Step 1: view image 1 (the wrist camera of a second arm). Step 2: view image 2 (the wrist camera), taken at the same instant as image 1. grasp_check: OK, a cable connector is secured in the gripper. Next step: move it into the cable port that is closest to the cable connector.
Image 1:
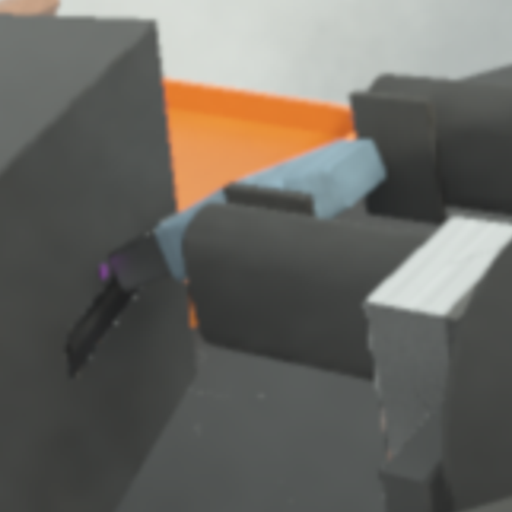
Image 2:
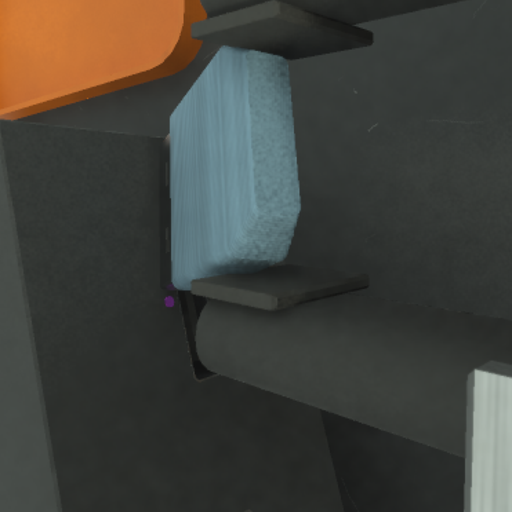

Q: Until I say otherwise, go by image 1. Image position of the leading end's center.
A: (152, 250)

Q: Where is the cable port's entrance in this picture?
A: (106, 308)

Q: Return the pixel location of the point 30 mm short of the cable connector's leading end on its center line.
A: (315, 188)

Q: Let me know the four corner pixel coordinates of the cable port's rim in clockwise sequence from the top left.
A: (139, 241), (144, 280), (70, 383), (63, 340)

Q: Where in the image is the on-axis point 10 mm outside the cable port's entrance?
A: (168, 314)

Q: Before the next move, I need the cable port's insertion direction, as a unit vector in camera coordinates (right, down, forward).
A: [-0.97, -0.06, 0.25]

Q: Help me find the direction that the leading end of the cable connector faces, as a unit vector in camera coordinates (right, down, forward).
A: [-0.88, 0.34, 0.33]

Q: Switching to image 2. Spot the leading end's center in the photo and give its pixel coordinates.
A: (175, 215)

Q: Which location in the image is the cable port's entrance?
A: (192, 297)

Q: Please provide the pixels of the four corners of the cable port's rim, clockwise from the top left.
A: (163, 222), (189, 221), (221, 372), (196, 381)

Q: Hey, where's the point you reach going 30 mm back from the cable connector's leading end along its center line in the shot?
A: (246, 152)

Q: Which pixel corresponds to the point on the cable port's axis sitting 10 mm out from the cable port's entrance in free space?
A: (232, 288)

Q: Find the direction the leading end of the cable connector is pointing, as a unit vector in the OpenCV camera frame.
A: [-0.37, 0.31, 0.88]

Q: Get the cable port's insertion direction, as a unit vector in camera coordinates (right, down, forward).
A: [-0.71, 0.26, 0.65]

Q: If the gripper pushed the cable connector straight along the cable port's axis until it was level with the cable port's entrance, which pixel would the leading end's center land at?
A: (169, 217)

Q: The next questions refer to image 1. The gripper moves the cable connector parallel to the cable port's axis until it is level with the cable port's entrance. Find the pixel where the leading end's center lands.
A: (142, 249)

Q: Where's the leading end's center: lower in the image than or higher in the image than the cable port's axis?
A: higher

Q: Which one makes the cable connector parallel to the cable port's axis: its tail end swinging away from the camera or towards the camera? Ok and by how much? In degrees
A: away, 9°

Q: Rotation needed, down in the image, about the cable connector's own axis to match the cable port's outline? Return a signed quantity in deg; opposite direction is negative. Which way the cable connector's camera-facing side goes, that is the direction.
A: 14

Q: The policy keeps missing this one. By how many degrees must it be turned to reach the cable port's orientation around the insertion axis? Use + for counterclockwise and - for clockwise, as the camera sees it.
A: 14°

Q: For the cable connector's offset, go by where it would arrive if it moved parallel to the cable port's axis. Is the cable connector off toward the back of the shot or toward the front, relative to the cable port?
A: Toward the back

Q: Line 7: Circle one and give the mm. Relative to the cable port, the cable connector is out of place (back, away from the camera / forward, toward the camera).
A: Back, away from the camera, 12 mm

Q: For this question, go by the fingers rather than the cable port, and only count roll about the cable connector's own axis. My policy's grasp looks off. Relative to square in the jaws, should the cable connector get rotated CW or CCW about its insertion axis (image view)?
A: CCW

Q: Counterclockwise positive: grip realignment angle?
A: +7°
